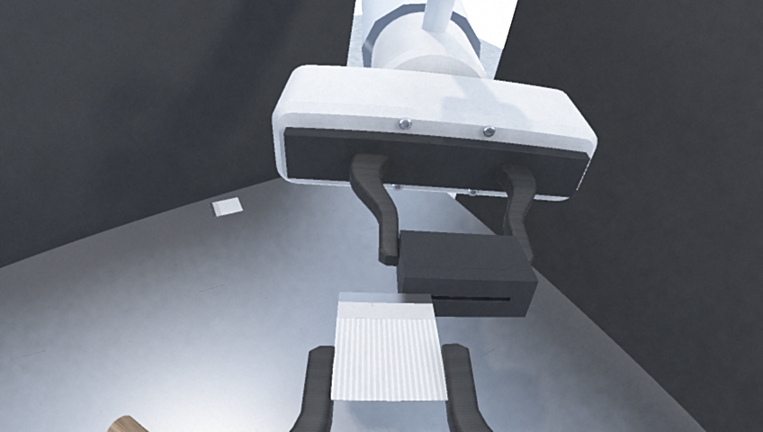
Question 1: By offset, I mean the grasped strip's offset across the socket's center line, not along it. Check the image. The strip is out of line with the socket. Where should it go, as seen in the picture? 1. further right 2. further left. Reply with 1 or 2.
1
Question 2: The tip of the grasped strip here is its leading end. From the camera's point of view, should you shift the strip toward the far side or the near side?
The far side
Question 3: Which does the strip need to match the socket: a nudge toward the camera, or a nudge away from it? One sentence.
It needs a nudge away from the camera.
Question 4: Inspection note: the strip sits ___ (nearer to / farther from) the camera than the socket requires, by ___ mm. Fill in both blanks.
Nearer to, 7 mm
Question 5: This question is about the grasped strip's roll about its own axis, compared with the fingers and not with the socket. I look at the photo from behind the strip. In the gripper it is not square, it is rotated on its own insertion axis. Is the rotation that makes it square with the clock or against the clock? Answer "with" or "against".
against
